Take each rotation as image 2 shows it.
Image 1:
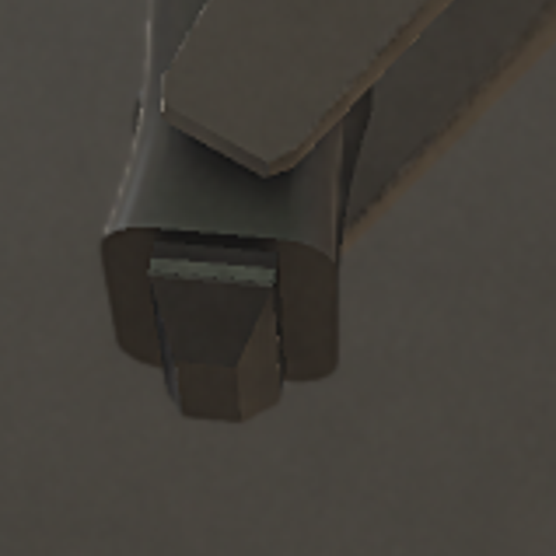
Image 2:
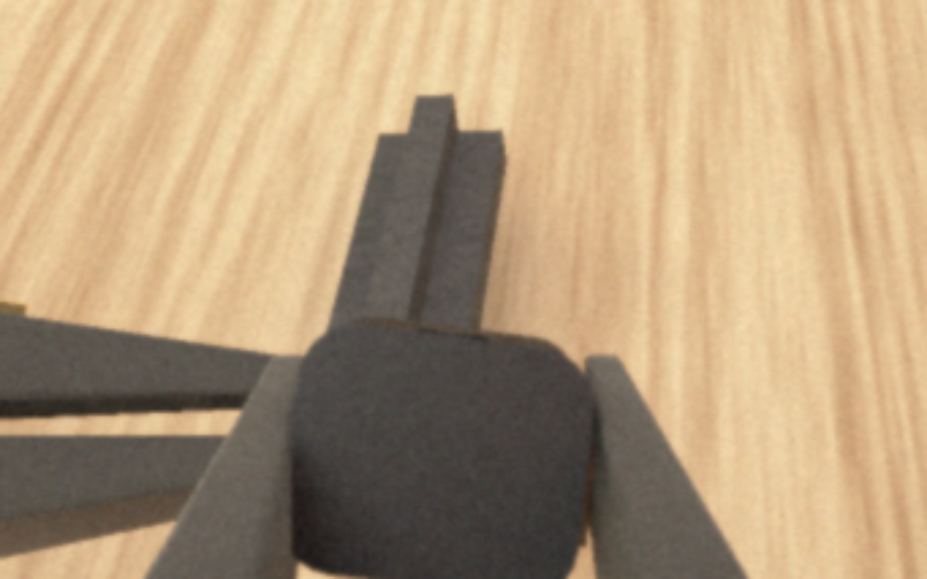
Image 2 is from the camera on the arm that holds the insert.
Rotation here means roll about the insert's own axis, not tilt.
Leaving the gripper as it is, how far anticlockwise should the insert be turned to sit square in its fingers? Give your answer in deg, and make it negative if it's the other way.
+7
